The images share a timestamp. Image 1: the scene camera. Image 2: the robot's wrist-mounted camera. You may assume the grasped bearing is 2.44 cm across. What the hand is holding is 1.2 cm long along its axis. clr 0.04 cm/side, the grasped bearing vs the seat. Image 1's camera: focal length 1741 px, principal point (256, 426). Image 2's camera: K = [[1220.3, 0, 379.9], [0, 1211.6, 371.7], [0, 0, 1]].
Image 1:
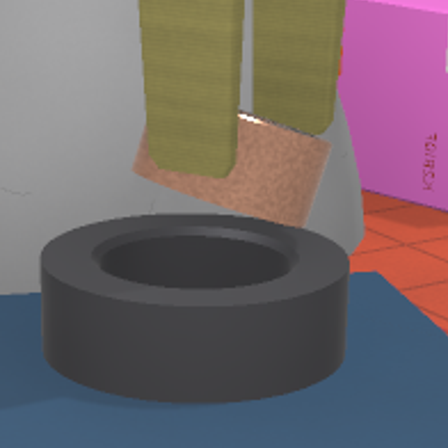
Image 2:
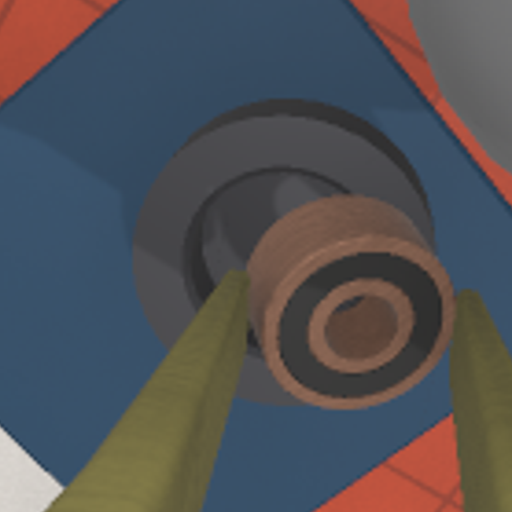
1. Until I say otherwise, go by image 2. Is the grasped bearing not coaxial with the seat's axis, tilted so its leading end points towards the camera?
Yes

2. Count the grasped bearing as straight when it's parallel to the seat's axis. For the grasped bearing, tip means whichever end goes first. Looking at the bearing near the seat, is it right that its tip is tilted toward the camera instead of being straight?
Yes

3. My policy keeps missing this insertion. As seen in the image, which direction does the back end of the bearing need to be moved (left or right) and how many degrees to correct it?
Left, 18 degrees

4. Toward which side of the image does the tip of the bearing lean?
Left

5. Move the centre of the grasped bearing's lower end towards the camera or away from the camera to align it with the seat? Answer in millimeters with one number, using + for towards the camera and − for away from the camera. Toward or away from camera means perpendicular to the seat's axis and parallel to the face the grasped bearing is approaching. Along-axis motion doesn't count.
-1

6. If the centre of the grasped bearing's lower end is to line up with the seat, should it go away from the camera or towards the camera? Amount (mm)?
Away, 1 mm

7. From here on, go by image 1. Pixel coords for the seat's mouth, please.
(195, 256)

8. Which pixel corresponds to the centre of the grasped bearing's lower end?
(218, 197)

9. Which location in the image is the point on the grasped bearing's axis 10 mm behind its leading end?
(241, 125)

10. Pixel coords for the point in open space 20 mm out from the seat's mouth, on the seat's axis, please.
(197, 104)

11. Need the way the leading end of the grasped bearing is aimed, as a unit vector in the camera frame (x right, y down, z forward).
[-0.31, 0.93, 0.19]

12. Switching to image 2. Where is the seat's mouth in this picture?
(284, 267)

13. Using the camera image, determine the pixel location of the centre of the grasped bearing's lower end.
(337, 281)

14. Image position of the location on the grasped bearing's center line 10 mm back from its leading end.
(358, 321)

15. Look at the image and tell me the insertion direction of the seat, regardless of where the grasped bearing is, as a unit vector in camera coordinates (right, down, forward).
[0.01, -0.38, 0.92]

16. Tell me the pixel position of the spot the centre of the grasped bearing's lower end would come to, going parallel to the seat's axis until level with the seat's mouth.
(339, 267)

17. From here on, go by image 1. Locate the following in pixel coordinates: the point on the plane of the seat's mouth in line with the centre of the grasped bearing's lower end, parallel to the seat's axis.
(217, 241)
